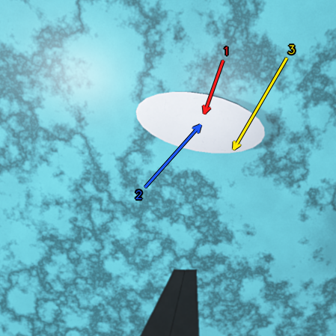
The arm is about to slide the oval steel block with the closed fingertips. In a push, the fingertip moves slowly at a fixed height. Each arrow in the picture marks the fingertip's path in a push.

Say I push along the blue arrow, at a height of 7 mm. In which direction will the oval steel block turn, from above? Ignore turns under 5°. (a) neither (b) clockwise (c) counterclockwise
a
